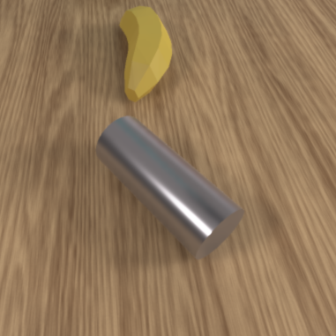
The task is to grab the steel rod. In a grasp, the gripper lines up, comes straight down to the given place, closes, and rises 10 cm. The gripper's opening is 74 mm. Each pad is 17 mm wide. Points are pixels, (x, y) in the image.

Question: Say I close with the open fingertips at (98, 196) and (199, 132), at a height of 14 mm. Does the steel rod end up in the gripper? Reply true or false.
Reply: true
